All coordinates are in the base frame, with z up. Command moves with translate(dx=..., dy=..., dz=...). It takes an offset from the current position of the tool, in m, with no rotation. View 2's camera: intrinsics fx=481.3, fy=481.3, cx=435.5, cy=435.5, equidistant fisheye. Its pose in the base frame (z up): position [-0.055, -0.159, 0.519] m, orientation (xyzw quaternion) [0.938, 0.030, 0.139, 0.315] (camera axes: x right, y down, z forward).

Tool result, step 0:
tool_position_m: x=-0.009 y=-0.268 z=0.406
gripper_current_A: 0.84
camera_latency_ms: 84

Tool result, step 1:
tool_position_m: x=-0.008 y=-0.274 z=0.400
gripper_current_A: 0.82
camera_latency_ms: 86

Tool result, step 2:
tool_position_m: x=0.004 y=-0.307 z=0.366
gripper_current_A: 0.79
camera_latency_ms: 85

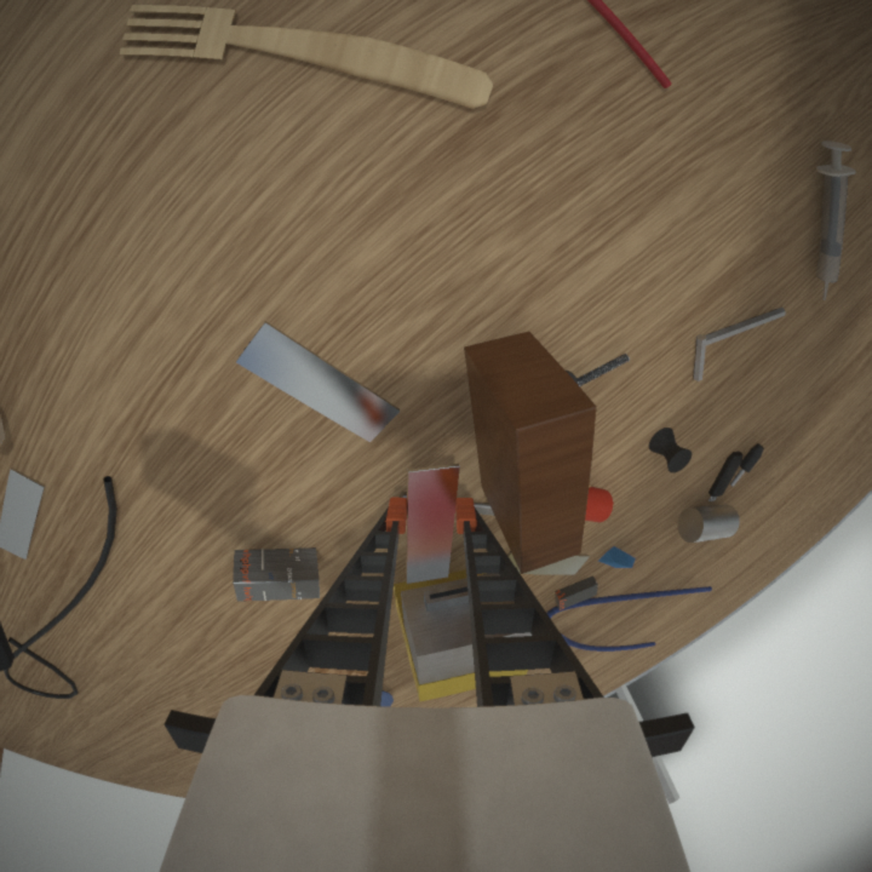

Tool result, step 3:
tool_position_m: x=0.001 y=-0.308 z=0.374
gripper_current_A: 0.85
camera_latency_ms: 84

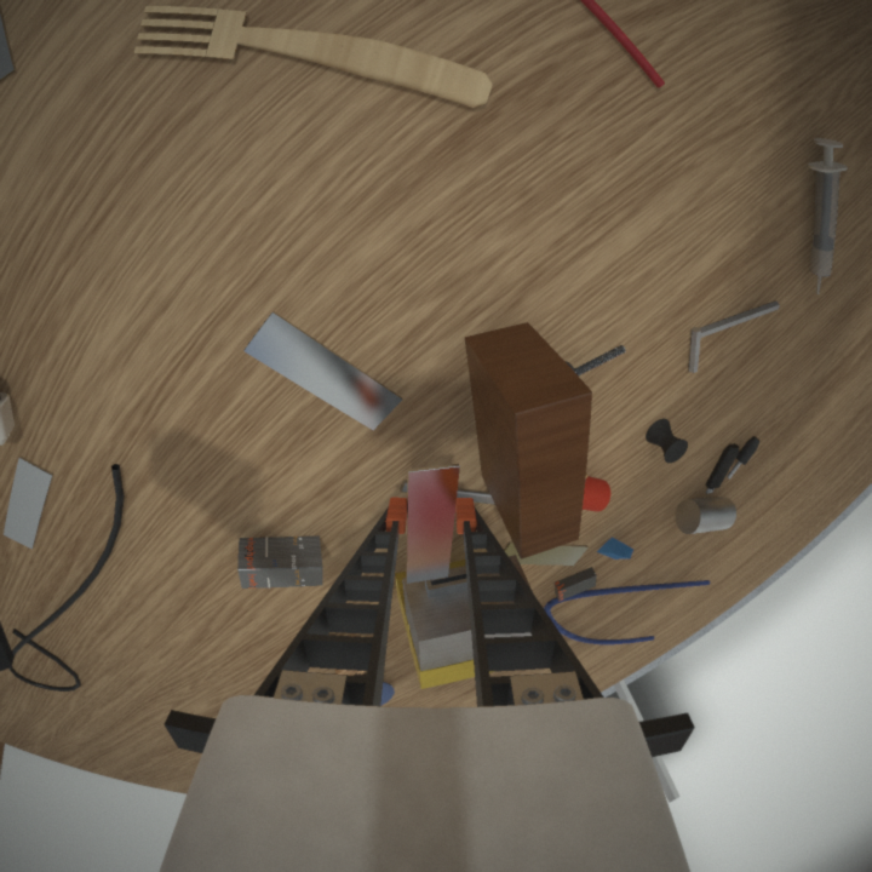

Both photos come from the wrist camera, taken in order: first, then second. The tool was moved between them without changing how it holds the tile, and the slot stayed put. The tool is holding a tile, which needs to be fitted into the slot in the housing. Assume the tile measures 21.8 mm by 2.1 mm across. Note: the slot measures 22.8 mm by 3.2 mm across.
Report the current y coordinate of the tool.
-0.308
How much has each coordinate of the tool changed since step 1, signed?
x=0.009 y=-0.034 z=-0.026
